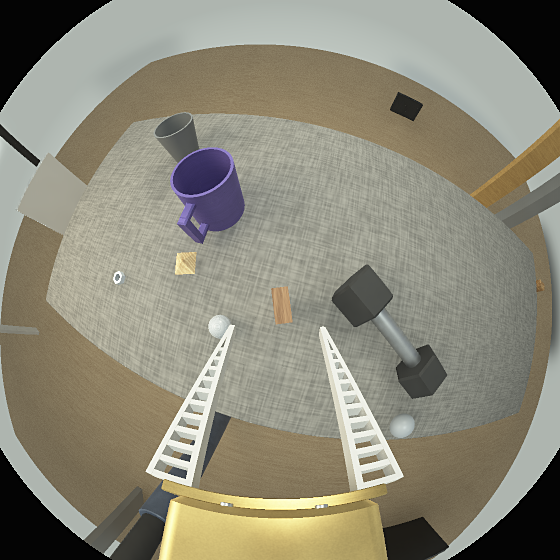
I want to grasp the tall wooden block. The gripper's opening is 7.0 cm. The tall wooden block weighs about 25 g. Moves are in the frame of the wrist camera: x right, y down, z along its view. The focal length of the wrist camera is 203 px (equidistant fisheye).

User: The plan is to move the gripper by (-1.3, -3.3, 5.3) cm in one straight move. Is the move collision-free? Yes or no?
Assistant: Yes
